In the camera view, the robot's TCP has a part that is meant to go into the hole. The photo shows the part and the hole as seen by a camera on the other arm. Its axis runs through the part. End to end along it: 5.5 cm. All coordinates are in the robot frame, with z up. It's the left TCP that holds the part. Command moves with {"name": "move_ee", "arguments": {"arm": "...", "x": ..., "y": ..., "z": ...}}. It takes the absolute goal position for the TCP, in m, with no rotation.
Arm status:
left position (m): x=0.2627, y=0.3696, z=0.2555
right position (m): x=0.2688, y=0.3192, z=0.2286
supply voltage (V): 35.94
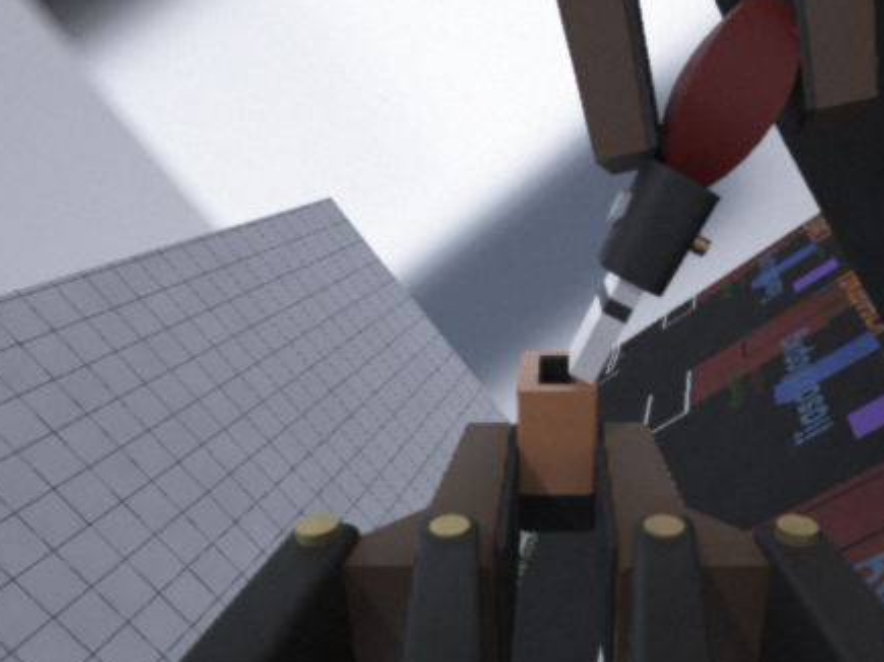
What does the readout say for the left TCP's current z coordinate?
0.2555
